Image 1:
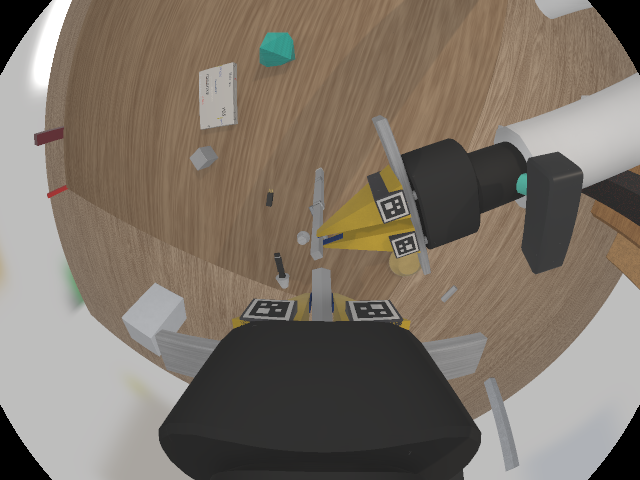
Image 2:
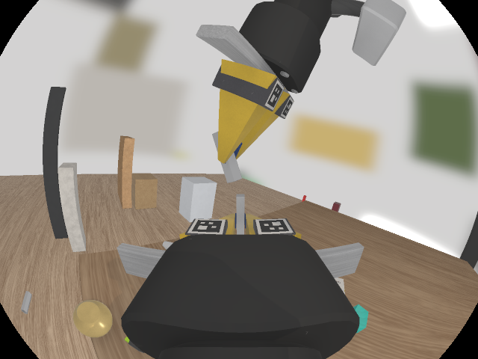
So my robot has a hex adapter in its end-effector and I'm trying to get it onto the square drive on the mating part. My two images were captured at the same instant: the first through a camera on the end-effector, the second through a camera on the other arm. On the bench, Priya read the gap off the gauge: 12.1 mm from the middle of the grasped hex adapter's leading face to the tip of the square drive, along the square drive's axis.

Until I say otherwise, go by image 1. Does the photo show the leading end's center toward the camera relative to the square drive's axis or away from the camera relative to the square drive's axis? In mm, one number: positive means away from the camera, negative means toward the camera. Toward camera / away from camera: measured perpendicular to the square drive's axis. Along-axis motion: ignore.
3.0

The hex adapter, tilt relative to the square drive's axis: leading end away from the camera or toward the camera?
Toward

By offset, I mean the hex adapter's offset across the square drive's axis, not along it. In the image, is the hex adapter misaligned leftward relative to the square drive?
No

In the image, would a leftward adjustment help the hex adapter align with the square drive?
Yes

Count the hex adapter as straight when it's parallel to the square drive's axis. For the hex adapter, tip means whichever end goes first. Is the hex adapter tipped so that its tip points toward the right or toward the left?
Its tip points toward the left.

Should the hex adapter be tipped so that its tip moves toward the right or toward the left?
Its tip should move toward the right.
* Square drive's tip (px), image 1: (316, 255)
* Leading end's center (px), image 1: (320, 272)
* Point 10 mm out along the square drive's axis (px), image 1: (316, 266)
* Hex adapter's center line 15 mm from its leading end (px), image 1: (321, 294)
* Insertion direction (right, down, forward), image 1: [0.01, -0.59, 0.81]
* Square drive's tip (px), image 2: (240, 195)
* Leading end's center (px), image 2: (234, 180)
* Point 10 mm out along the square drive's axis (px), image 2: (240, 182)
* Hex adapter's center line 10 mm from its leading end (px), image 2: (230, 167)
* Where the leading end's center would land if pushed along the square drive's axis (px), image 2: (235, 195)
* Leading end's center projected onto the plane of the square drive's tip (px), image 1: (321, 259)

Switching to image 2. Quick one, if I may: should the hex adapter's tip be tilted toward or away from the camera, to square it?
Away

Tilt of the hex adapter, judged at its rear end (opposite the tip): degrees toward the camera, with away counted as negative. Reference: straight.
-7°
